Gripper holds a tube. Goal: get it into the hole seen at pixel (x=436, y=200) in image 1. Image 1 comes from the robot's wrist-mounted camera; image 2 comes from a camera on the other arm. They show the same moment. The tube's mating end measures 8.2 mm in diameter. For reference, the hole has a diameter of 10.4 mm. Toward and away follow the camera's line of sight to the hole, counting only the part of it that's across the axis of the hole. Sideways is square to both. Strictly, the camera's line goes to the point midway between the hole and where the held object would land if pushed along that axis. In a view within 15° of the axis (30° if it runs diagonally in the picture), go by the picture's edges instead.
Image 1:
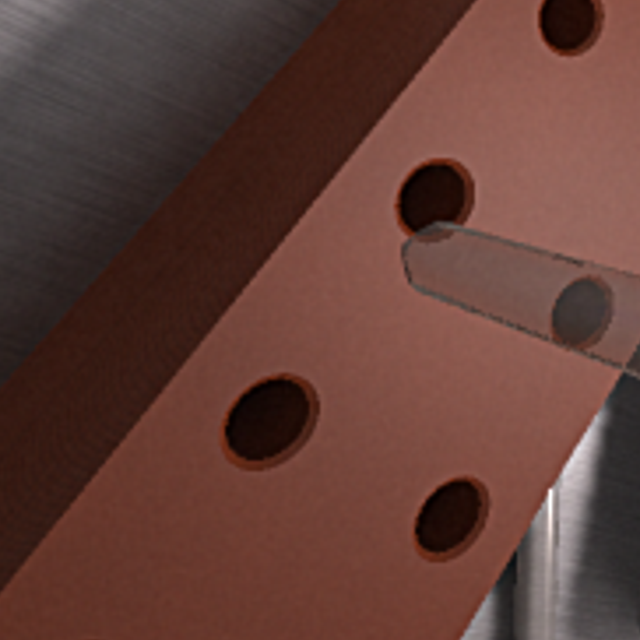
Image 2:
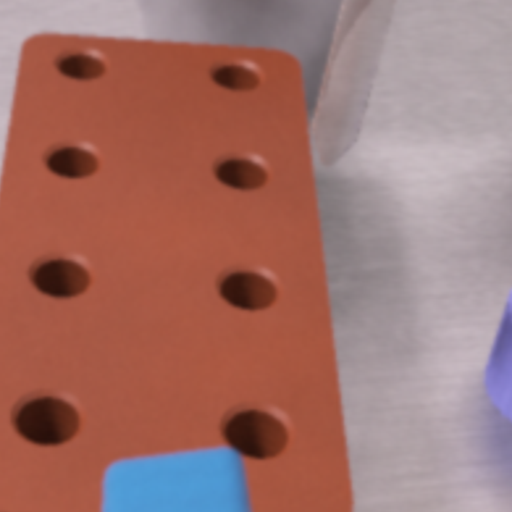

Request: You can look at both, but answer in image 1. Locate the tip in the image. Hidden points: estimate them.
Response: (408, 248)
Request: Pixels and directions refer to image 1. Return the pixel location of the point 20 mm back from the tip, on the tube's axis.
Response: (497, 278)
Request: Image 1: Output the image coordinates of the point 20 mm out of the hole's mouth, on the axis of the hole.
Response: (508, 229)
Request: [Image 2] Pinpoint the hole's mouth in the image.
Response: (249, 286)
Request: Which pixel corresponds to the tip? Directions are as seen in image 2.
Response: (327, 163)
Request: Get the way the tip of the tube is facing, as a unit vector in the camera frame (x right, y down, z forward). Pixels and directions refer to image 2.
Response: [-0.10, 0.73, 0.68]
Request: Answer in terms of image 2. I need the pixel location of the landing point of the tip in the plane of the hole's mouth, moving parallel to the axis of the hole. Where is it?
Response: (308, 257)
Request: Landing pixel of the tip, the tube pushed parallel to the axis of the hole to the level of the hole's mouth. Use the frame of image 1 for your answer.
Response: (333, 211)
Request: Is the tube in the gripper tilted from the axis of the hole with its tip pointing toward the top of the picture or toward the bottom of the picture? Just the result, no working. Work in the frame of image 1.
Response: Down
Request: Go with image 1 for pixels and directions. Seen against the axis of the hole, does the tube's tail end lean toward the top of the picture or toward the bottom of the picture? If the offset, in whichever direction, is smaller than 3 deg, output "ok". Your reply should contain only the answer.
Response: Up
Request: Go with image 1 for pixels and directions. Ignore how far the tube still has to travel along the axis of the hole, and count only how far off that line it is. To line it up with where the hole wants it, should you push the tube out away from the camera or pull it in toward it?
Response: Push out
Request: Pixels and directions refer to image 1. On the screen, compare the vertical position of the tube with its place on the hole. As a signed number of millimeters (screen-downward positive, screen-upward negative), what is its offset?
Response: +6.8 mm
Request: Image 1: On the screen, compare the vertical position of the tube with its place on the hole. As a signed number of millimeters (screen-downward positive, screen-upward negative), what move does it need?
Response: -6.8 mm
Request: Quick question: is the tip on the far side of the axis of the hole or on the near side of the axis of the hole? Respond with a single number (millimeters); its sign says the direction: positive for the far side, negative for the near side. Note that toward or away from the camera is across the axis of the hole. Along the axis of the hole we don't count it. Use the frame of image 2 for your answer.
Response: 10.9
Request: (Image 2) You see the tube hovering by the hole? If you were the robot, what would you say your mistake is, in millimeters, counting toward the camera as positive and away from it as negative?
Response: -10.9 mm
